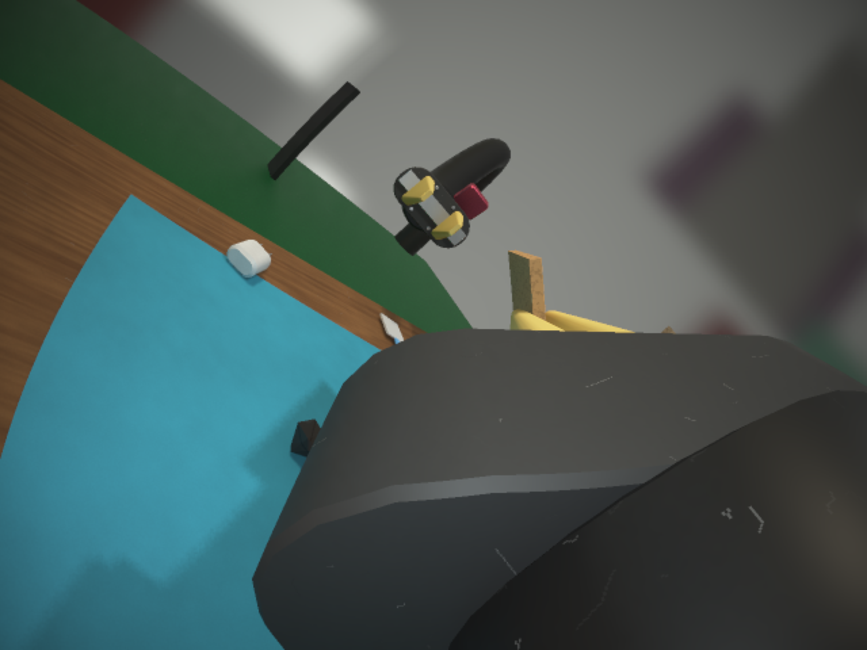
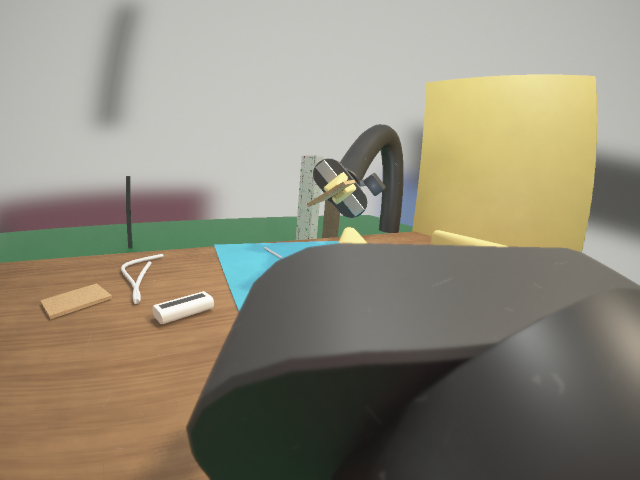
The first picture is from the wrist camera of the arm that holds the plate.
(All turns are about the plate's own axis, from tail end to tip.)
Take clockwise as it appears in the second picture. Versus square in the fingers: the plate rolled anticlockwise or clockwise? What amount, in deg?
8 degrees clockwise
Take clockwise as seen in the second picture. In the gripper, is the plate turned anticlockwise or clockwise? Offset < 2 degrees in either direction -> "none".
clockwise
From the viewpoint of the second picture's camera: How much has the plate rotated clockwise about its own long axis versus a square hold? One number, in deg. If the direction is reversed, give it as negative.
+8
